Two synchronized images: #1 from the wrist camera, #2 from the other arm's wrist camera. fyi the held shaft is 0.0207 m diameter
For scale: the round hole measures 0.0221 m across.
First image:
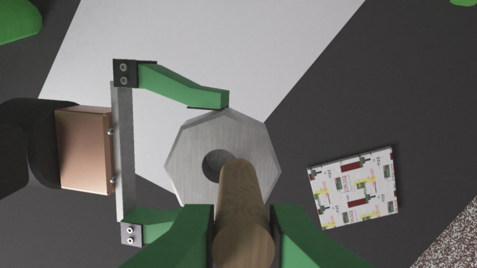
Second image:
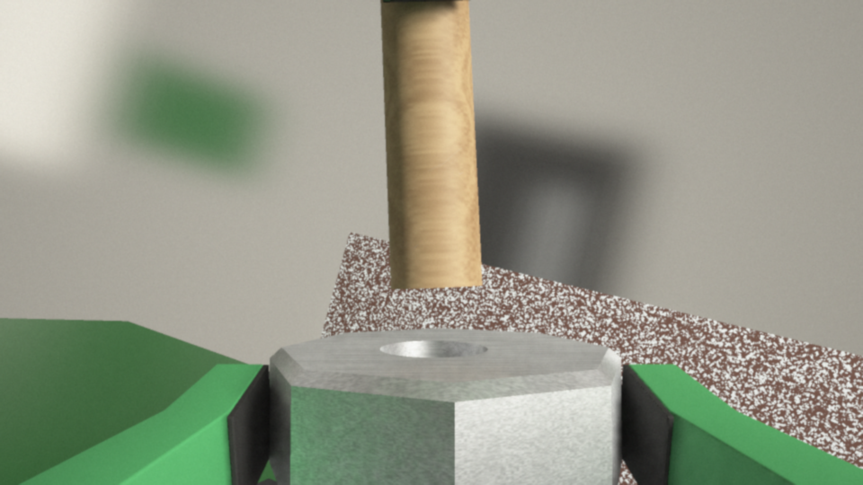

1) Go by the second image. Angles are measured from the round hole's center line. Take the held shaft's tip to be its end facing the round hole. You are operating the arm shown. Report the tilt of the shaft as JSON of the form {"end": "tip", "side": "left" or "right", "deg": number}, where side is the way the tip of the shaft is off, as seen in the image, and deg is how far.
{"end": "tip", "side": "right", "deg": 2.4}

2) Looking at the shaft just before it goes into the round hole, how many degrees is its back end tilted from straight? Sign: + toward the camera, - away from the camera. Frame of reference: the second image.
-1.8°

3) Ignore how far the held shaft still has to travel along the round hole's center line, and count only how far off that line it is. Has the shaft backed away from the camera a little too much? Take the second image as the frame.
Yes

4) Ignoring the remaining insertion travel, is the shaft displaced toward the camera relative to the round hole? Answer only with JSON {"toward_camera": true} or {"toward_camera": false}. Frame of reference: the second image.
{"toward_camera": false}

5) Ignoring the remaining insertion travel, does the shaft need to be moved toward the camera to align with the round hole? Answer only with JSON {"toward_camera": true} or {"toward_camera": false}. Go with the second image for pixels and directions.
{"toward_camera": true}
